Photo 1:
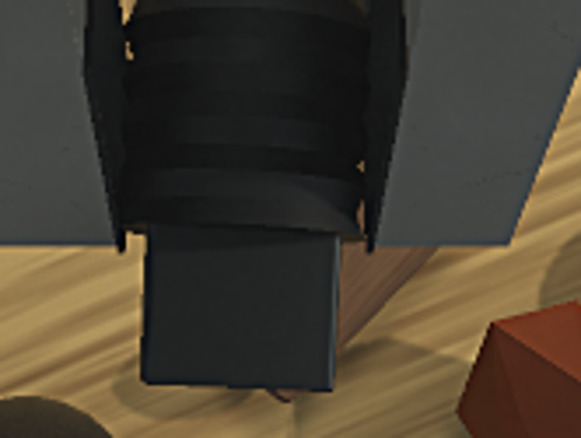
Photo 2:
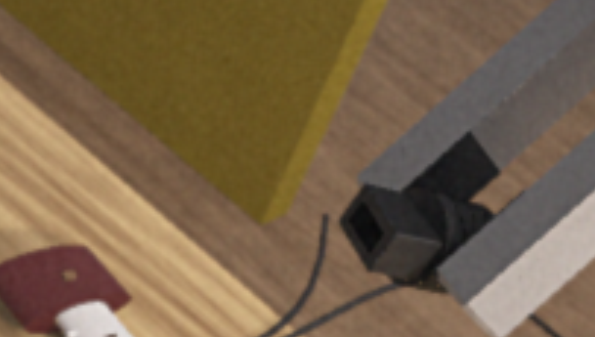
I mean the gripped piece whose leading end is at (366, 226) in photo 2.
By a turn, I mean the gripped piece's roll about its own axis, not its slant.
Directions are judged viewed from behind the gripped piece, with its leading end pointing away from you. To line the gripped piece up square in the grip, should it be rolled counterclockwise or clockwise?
clockwise

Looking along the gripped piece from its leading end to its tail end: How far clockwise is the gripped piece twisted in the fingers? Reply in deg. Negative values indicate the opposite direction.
+5.7
